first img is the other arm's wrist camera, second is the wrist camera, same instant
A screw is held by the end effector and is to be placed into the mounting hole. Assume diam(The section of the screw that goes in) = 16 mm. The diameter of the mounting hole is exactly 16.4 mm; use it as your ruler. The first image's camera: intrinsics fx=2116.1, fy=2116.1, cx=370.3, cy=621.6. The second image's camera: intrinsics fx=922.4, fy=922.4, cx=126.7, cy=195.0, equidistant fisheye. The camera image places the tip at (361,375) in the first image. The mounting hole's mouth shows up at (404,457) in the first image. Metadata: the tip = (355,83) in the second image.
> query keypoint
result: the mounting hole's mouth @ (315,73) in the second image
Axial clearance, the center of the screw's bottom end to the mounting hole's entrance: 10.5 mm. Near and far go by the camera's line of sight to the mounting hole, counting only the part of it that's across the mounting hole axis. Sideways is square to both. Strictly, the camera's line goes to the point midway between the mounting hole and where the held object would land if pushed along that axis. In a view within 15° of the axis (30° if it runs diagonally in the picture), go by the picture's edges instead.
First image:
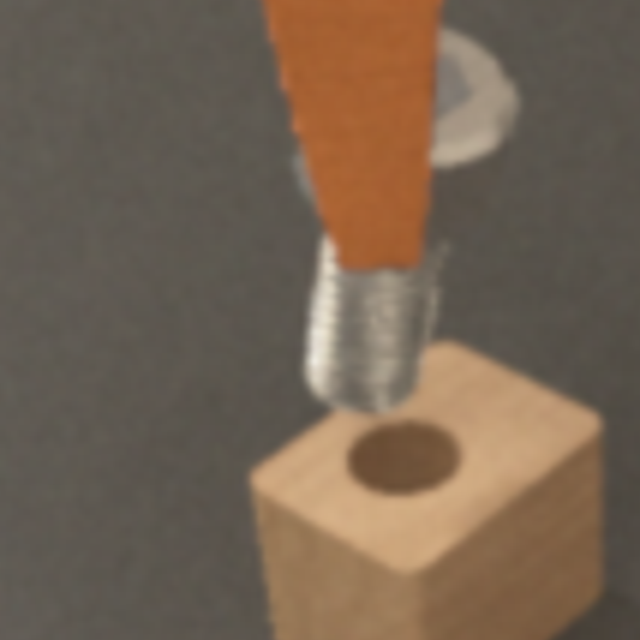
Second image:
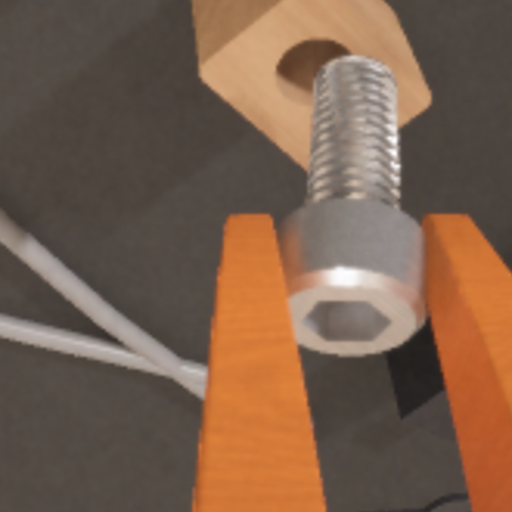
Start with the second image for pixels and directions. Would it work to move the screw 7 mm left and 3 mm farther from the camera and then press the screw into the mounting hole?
No. Tilt the screw's back end 13.8 deg right and 6.9 deg closer to the camera, pivoting on its tip. Then make that move, and guide it straight in.
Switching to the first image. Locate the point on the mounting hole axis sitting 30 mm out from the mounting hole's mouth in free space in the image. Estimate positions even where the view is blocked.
(388,276)
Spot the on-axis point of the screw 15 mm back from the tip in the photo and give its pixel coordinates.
(375,298)
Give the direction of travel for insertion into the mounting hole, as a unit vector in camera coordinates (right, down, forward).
[0.08, 0.72, 0.69]
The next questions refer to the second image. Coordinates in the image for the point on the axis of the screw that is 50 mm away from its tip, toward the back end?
(346,317)
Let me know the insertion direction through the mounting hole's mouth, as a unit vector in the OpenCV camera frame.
[0.00, -0.67, 0.75]
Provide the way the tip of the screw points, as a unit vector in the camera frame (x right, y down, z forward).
[0.18, -0.79, 0.59]
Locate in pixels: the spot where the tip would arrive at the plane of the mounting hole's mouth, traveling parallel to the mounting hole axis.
(345,52)
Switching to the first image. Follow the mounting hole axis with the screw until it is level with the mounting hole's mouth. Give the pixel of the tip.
(368,435)
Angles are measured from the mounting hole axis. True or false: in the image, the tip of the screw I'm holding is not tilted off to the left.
False
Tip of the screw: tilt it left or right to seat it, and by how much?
Right by 11.0°
